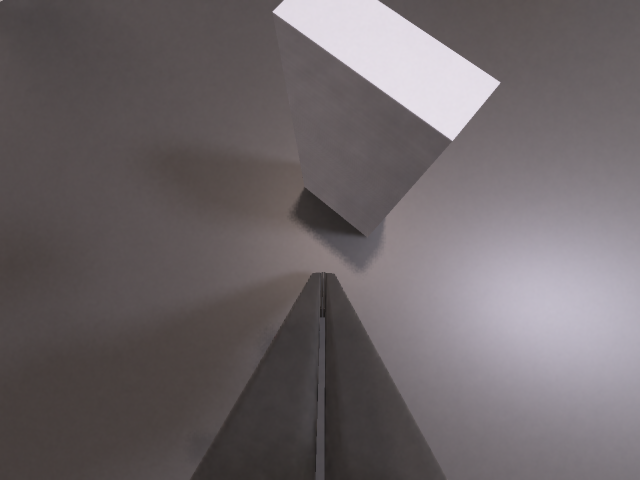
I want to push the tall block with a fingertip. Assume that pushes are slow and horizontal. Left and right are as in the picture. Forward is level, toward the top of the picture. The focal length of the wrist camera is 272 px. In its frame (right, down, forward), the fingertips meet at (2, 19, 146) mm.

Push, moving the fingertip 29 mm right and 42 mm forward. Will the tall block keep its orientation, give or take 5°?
No.

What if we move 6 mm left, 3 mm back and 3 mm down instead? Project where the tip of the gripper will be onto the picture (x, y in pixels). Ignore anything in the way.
(313, 282)
